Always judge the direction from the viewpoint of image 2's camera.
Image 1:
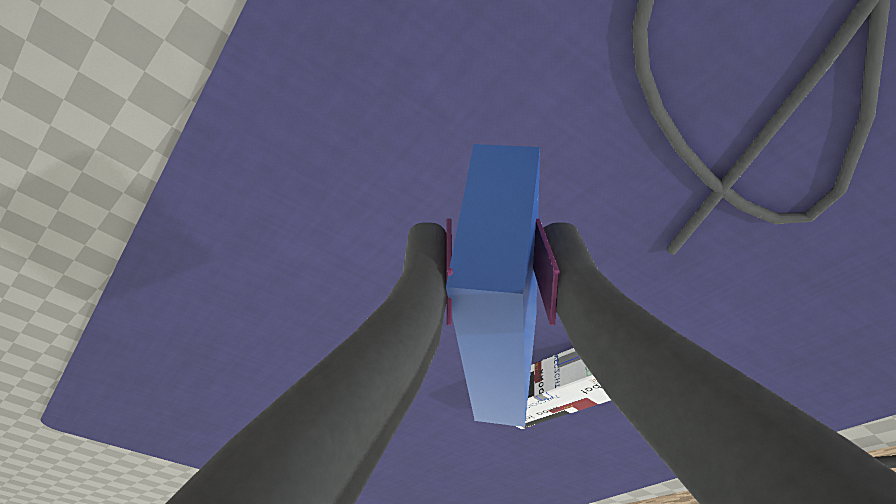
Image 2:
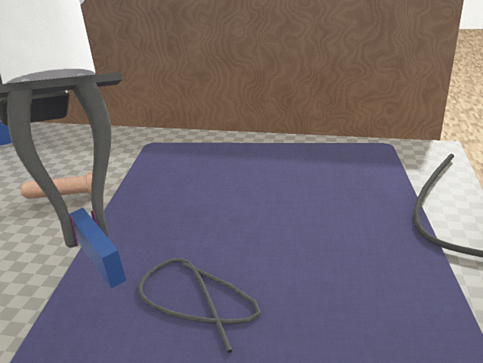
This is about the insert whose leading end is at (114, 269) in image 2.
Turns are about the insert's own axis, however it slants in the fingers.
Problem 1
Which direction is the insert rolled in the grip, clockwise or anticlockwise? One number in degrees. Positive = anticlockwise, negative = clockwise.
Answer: +10
